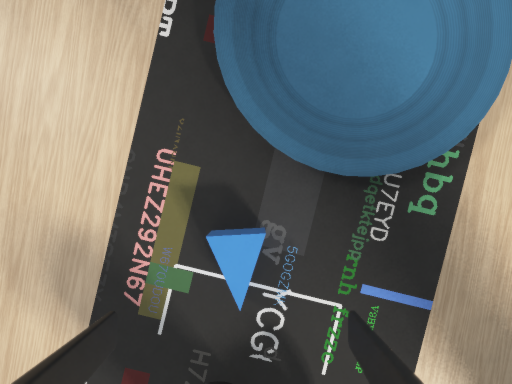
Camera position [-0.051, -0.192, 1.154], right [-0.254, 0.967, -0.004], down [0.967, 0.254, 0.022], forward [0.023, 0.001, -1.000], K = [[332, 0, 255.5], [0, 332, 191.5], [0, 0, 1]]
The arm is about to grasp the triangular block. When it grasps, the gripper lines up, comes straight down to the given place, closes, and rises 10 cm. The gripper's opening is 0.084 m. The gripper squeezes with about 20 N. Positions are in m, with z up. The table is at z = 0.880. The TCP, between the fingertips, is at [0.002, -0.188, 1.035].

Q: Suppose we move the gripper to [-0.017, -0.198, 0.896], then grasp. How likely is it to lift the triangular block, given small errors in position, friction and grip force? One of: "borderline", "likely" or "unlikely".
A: borderline

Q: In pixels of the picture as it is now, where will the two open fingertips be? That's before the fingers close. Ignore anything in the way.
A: [185, 224] and [293, 224]

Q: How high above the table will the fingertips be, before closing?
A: 0.016 m

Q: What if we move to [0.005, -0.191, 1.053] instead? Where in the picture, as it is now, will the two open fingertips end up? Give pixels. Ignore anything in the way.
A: [82, 359] and [353, 359]

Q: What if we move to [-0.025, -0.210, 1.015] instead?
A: [103, 233] and [302, 232]

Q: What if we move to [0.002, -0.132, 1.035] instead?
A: [264, 366] and [495, 366]

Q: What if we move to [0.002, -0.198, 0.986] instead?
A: [139, 281] and [303, 281]

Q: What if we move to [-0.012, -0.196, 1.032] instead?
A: [107, 283] and [333, 282]

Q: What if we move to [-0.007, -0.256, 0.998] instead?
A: [16, 240] and [193, 239]

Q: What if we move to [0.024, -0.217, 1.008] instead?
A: [68, 332] and [256, 332]

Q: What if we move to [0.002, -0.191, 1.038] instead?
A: [104, 329] and [341, 329]
